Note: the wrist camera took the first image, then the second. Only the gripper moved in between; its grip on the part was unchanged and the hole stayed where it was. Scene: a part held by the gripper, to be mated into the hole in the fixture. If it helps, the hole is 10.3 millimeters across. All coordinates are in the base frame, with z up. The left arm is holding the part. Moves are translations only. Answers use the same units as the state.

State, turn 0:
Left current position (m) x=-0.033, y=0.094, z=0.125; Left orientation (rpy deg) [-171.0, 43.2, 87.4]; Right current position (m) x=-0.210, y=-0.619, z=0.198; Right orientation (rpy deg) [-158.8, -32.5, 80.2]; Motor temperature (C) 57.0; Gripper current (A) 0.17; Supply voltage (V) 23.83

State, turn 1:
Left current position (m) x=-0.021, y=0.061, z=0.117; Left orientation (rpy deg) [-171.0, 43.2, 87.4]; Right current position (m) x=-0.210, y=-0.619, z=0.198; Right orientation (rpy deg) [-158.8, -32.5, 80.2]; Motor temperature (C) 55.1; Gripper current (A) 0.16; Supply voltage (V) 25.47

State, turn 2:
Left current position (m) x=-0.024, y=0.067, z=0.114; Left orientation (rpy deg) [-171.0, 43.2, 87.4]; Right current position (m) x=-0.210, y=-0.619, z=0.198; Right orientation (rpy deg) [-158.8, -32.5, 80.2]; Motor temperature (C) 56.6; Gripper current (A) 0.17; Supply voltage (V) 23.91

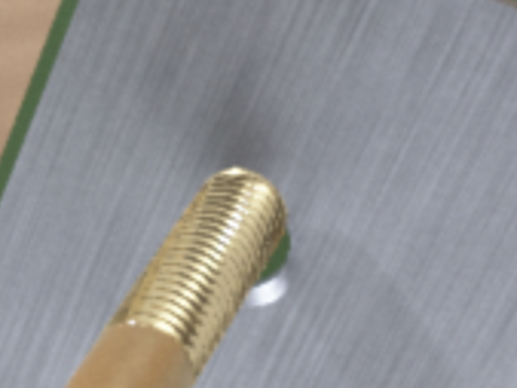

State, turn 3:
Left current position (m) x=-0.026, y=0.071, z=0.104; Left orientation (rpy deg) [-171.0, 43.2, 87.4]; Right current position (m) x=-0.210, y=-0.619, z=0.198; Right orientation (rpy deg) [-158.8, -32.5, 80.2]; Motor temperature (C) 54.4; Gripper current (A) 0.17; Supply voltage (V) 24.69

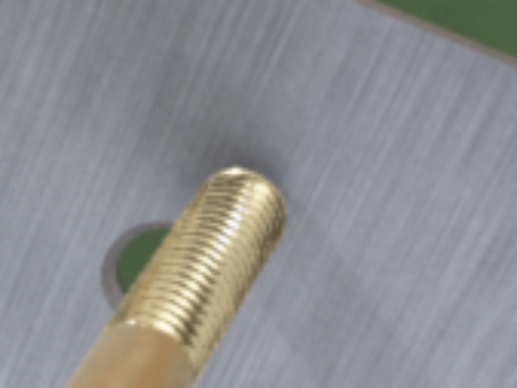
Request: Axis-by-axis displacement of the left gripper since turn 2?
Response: x=-0.002, y=0.004, z=-0.010
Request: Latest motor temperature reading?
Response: 54.4 C
